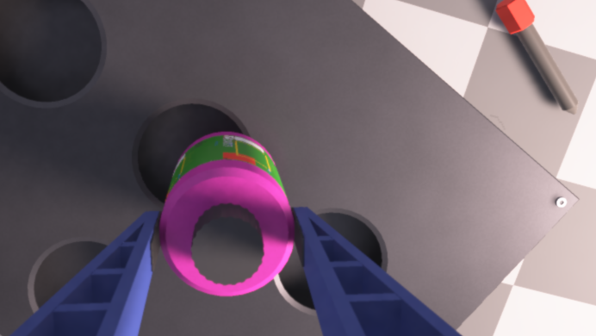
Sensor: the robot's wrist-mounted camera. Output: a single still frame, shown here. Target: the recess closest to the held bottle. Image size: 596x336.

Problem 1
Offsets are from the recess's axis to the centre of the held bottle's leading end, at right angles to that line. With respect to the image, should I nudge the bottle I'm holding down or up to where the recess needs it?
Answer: up

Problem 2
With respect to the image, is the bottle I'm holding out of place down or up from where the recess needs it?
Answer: down

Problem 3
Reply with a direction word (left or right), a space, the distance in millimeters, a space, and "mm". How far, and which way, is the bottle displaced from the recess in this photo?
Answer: right 12 mm

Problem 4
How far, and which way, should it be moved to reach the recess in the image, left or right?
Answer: 12 mm left

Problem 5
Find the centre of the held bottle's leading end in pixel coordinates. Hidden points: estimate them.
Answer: [225, 182]

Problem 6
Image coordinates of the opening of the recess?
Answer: [193, 159]

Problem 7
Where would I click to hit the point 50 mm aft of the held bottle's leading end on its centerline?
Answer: [227, 226]

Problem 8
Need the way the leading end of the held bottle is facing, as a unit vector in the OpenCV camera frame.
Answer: [-0.05, -0.25, 0.97]

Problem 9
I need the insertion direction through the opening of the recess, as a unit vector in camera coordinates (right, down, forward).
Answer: [-0.05, -0.25, 0.97]

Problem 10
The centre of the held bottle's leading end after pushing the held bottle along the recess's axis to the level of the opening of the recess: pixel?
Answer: [225, 178]

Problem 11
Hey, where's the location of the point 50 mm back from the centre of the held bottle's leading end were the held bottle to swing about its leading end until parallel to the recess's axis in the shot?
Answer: [227, 226]

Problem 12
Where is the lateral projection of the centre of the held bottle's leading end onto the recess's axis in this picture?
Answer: [192, 163]
